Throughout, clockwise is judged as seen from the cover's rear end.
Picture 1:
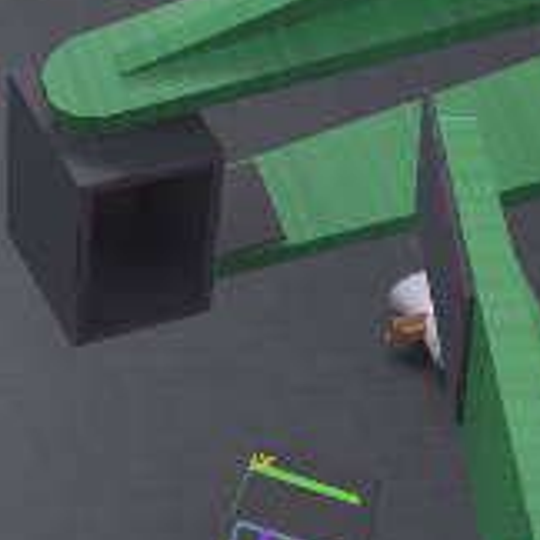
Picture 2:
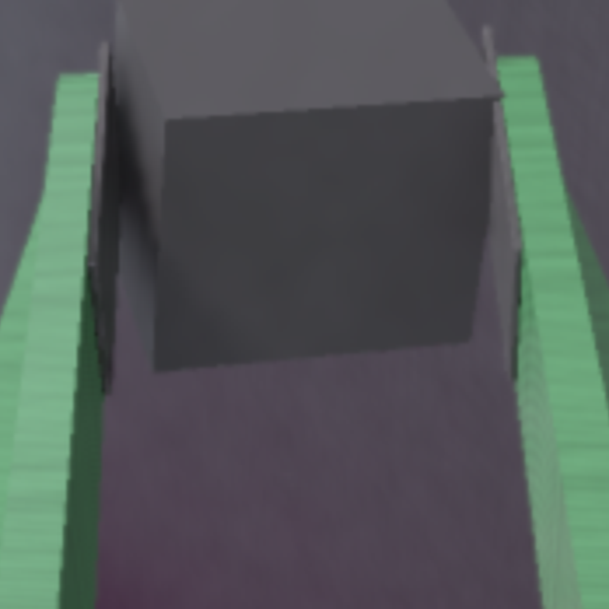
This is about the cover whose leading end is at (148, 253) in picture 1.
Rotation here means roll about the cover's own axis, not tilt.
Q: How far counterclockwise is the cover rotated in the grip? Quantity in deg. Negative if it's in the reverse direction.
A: 13

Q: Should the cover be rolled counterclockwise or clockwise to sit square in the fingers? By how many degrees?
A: 13° clockwise

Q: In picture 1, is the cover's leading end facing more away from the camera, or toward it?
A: toward
